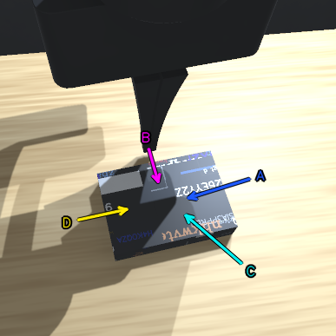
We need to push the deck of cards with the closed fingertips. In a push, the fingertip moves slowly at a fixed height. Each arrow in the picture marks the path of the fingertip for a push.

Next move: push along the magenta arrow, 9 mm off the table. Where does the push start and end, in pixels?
From (148, 149) to (158, 181)

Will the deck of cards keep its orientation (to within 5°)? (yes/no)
yes
